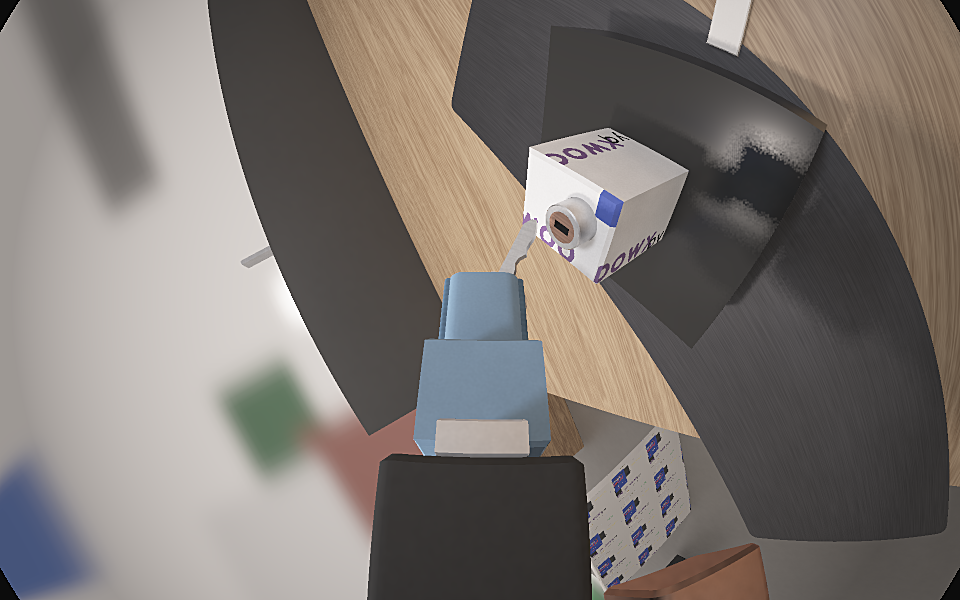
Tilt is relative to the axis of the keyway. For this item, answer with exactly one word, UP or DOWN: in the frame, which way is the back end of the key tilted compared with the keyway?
DOWN

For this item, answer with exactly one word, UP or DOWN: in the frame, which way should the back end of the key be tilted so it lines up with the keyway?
UP

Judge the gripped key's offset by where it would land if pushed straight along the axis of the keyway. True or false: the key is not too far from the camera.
False

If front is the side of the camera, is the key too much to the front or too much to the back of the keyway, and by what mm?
Too much to the back, 8.8 mm.

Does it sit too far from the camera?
Yes.

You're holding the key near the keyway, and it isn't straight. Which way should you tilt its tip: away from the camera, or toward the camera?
away

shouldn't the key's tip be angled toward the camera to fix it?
no

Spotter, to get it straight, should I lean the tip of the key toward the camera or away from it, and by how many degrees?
Away from the camera, 6.0°

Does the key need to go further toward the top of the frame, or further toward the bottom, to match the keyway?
Further toward the bottom
